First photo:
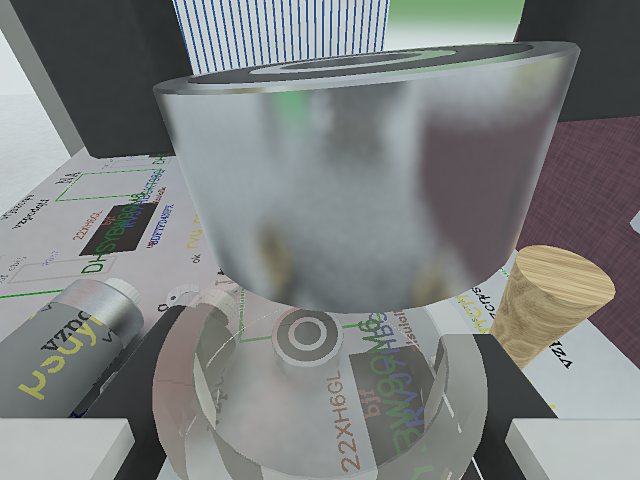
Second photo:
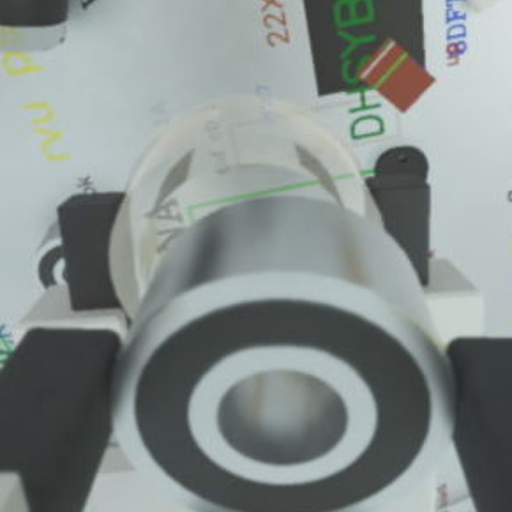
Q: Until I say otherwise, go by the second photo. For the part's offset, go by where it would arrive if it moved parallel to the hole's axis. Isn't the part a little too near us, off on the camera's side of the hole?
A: Yes
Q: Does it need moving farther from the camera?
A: Yes.
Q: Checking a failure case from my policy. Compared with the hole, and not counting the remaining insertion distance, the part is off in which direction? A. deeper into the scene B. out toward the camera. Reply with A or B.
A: B
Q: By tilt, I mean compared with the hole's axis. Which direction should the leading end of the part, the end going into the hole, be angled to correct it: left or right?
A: left
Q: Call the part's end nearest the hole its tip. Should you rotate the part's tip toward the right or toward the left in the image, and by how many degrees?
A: Toward the left, 5.2°
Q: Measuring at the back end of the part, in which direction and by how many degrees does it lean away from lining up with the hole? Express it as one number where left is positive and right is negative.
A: +5.2°
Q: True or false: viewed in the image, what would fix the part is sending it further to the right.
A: False
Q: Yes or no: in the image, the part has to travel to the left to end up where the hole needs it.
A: Yes
